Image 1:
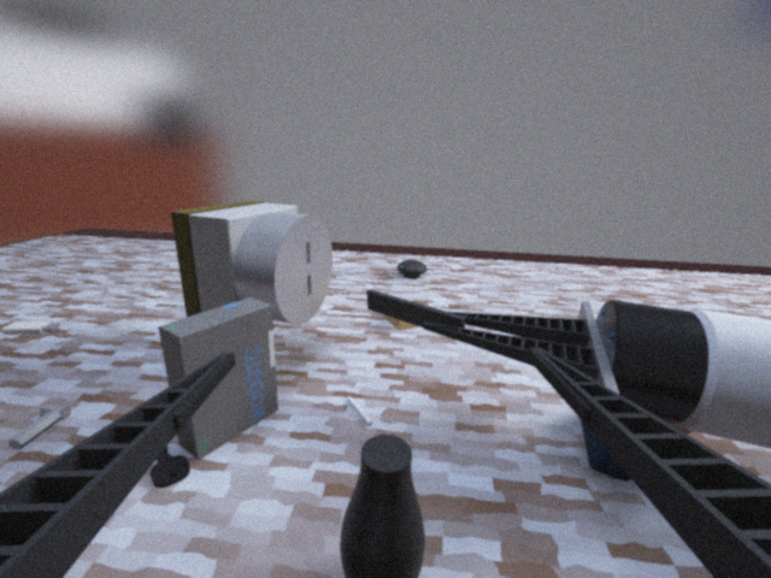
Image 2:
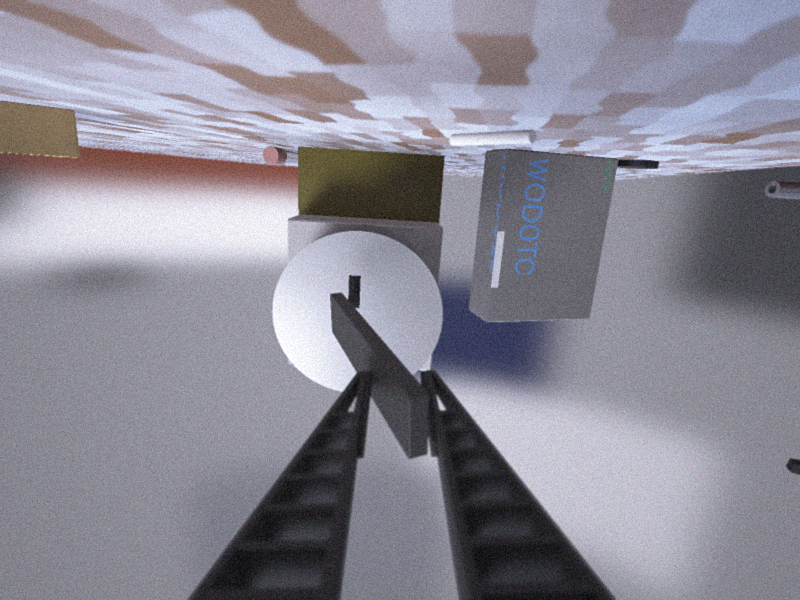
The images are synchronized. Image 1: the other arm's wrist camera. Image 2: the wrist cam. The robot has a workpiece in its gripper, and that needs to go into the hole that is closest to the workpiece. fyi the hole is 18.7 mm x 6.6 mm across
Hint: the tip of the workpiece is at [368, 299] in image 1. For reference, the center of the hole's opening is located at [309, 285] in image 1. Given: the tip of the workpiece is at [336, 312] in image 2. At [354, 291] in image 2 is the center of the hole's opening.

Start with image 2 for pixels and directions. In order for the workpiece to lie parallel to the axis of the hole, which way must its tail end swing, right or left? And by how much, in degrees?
20 deg left
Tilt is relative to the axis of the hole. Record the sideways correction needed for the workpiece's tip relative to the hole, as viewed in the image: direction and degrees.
Right, 20°
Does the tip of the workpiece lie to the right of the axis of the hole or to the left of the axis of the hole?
left
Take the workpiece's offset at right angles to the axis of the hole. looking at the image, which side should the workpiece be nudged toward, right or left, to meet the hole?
right
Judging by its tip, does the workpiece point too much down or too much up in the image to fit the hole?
up
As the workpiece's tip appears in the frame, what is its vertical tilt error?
Tip tilted up
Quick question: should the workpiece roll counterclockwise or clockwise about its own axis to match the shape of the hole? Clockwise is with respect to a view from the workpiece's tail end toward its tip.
clockwise
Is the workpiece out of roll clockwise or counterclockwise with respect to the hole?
counterclockwise
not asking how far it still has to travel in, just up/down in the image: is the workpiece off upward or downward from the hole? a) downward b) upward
b
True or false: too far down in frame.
False
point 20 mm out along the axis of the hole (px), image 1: [329, 288]
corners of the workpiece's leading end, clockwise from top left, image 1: [366, 290], [370, 288], [371, 307], [367, 309]
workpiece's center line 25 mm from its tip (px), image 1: [391, 306]
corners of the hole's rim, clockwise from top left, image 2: [348, 275], [360, 275], [359, 308], [347, 307]
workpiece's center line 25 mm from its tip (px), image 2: [351, 332]
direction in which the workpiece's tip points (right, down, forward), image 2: [-0.35, -0.28, 0.89]
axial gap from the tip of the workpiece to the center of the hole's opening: 56 mm
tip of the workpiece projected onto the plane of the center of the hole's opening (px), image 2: [349, 282]
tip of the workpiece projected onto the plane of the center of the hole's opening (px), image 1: [311, 289]
